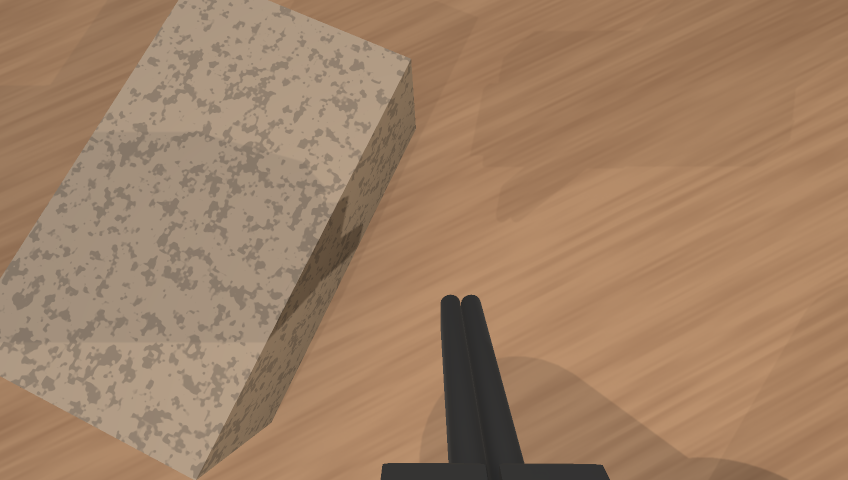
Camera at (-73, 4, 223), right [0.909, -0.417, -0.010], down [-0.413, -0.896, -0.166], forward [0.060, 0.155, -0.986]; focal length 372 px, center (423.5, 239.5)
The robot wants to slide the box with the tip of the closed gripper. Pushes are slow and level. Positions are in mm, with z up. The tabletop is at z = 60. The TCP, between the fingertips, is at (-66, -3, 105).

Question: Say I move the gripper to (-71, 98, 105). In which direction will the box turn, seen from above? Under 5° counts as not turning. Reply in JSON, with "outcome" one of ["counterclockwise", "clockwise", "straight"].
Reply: {"outcome": "counterclockwise"}

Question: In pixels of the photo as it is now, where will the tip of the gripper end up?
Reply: (322, 55)
